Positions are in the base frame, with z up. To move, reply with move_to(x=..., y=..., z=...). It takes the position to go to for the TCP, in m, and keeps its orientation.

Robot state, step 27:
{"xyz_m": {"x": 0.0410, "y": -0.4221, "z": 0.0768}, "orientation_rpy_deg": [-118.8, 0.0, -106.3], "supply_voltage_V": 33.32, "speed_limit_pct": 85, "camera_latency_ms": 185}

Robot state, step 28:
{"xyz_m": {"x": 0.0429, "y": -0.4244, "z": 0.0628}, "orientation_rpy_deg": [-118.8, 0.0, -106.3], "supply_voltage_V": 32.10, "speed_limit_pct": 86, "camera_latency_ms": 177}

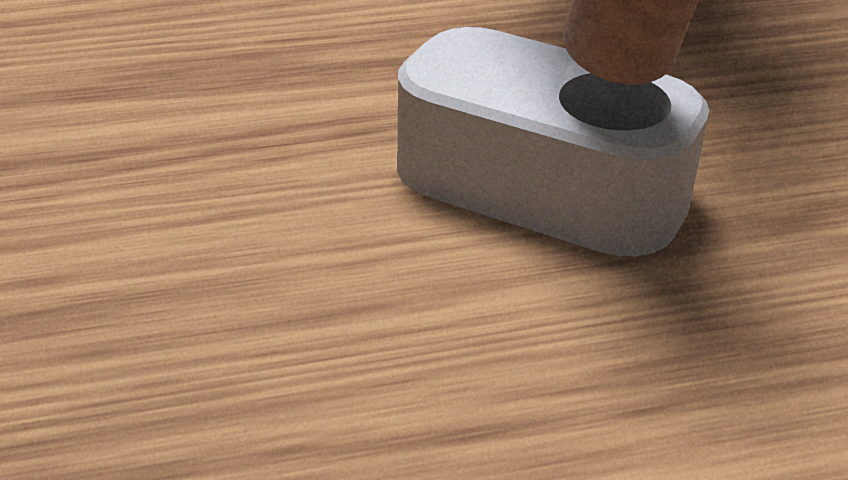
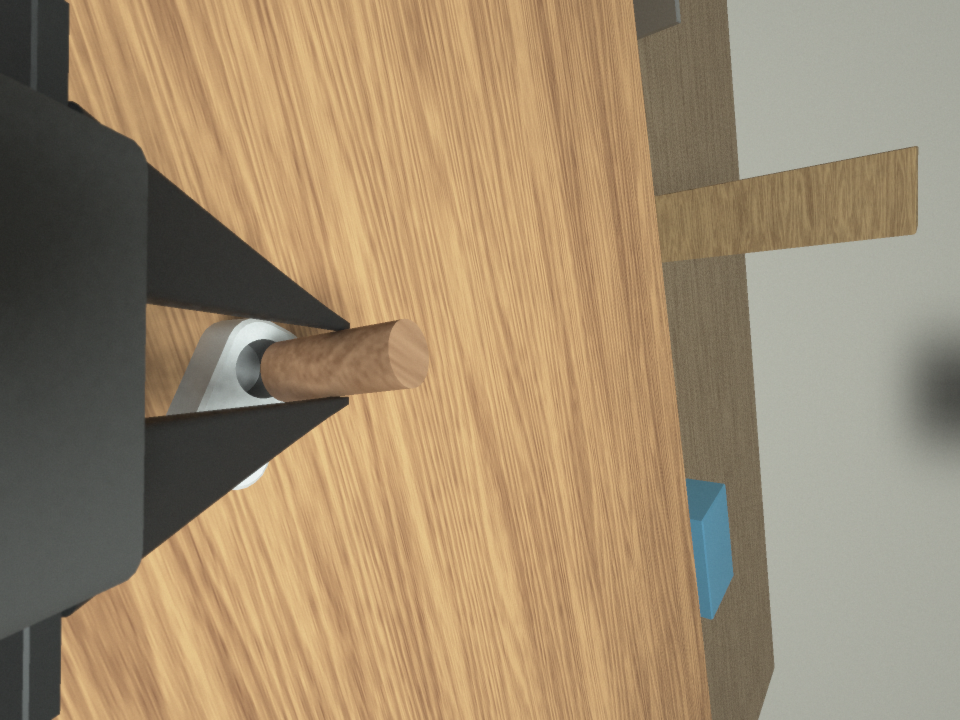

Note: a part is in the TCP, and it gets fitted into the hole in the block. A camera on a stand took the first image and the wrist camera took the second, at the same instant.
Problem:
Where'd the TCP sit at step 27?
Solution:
{"x": 0.0410, "y": -0.4221, "z": 0.0768}
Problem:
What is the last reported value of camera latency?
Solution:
177 ms
